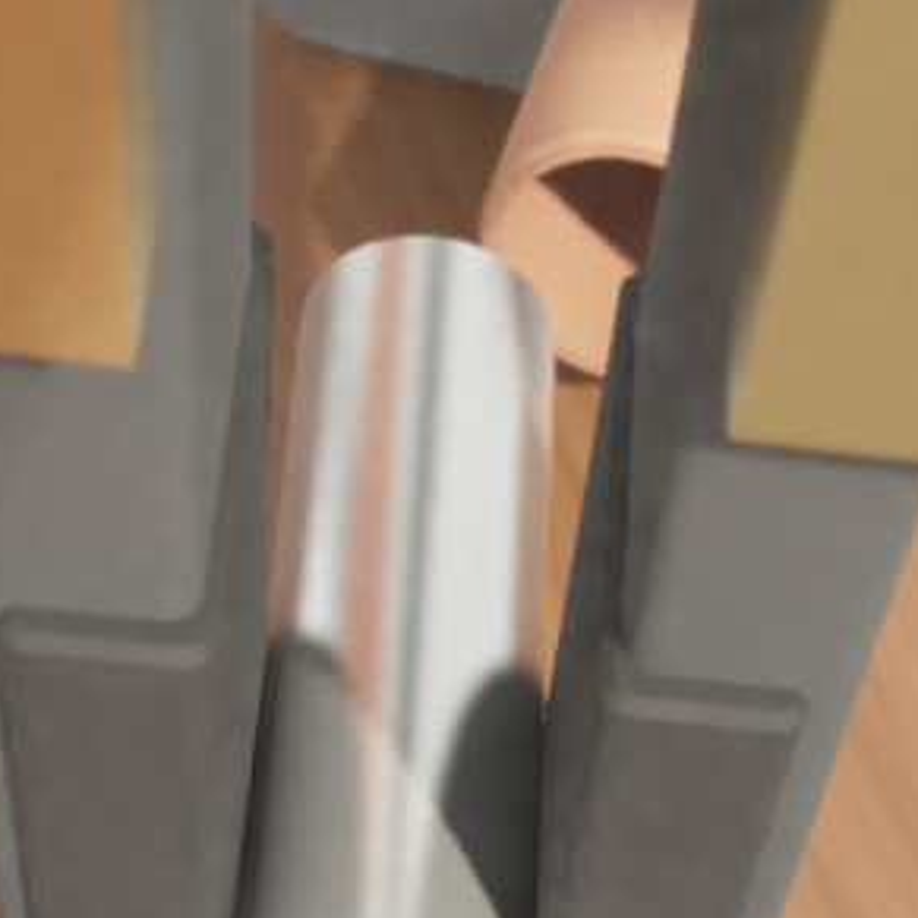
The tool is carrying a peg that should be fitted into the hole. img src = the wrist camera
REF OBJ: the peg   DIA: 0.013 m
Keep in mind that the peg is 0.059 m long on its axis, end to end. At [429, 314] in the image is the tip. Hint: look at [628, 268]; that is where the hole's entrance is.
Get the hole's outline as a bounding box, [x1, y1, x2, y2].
[499, 157, 758, 371]
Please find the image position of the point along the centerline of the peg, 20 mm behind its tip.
[409, 597]
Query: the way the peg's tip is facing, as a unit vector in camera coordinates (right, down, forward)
[-0.01, -0.82, 0.58]
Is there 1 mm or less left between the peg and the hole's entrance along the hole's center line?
no
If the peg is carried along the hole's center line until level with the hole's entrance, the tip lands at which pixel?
[464, 223]
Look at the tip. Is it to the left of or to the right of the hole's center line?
left
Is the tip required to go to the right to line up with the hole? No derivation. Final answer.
yes
